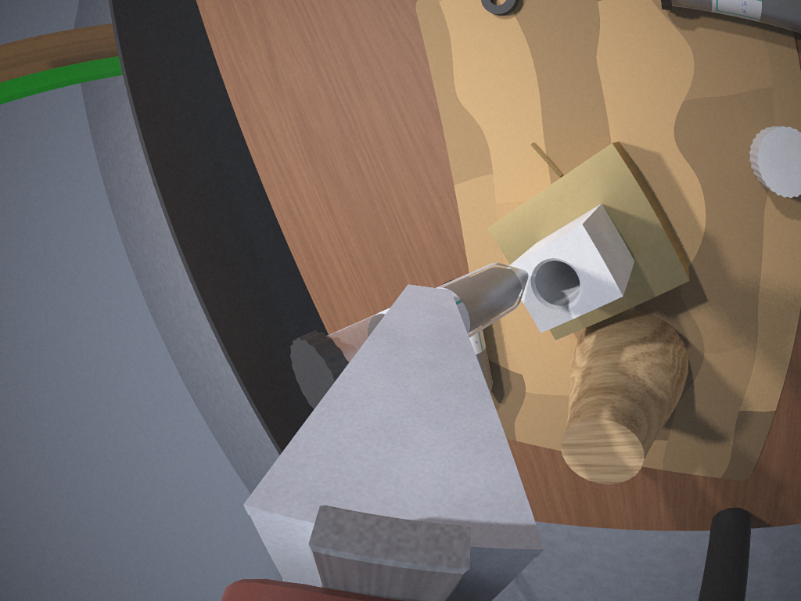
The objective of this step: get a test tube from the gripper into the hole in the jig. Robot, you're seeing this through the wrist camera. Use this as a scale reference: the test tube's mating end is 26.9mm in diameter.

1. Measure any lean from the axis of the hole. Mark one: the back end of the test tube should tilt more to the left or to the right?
right
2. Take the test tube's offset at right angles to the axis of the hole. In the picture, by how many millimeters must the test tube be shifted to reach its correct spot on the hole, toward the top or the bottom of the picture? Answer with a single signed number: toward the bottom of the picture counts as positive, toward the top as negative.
+3.5 mm
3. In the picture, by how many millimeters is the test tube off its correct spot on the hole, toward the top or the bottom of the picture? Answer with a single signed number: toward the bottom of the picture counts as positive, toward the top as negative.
-3.5 mm
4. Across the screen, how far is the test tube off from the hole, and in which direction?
18.1 mm to the left
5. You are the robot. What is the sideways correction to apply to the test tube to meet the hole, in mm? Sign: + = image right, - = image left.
+18.1 mm
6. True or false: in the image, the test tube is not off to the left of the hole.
False
